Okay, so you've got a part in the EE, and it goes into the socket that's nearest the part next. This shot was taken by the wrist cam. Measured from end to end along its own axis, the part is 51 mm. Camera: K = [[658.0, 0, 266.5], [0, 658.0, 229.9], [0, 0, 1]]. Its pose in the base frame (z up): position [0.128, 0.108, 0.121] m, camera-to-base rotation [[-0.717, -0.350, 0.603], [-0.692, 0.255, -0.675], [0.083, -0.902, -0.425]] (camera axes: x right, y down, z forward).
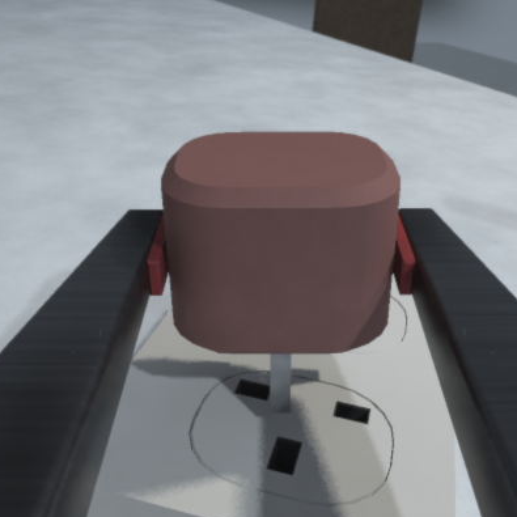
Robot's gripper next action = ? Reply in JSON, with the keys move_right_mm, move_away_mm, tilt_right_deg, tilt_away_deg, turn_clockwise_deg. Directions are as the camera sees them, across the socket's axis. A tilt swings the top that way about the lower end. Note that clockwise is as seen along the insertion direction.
{"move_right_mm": 4.0, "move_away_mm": -10.3, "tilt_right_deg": 5, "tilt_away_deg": 3, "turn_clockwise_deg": 14}

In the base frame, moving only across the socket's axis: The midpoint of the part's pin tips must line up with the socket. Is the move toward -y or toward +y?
+y

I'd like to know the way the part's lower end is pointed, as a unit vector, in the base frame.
[-0.03, -0.10, -0.99]

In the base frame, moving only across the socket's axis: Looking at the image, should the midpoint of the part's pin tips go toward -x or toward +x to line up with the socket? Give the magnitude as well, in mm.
-x, 9.4 mm

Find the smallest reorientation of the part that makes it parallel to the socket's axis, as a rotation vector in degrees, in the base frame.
[6, -2, 0]
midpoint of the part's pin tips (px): [280, 377]
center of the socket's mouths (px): [292, 429]
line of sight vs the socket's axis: 48°
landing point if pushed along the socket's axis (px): [278, 395]
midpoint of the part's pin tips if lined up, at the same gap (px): [295, 410]
